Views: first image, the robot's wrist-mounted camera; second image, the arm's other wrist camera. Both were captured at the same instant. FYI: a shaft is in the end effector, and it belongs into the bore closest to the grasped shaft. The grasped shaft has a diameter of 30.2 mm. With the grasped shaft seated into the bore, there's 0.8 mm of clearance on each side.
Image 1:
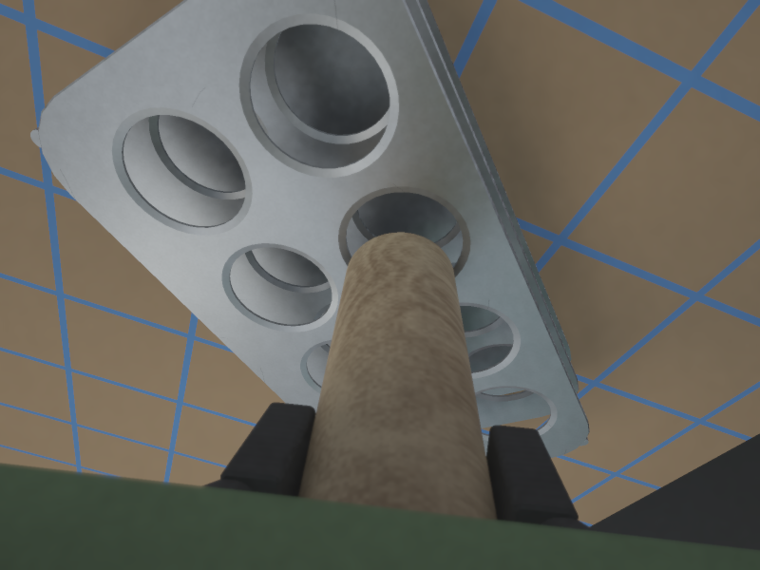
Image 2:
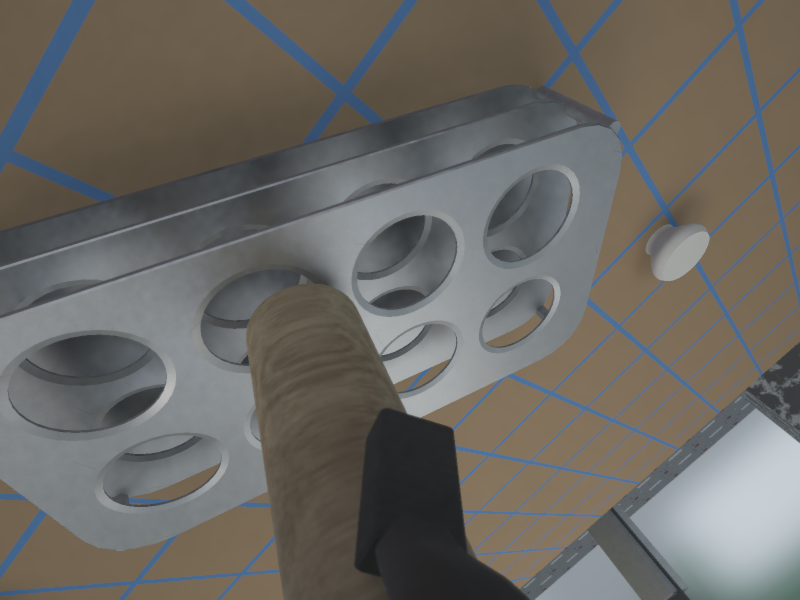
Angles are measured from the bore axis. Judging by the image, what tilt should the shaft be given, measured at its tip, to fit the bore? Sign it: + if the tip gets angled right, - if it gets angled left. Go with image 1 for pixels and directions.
3.0°

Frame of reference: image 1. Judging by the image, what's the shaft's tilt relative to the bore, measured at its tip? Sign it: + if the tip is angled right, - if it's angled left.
-3.0°

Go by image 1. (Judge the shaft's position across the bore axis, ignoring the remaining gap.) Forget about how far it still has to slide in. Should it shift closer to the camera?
Yes

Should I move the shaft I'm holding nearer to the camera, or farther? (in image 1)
I should move it nearer.

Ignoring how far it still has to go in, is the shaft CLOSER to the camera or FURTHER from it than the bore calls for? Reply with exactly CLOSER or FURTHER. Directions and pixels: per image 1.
FURTHER

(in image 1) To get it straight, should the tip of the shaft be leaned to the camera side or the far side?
Lean it 9.5° to the camera side.
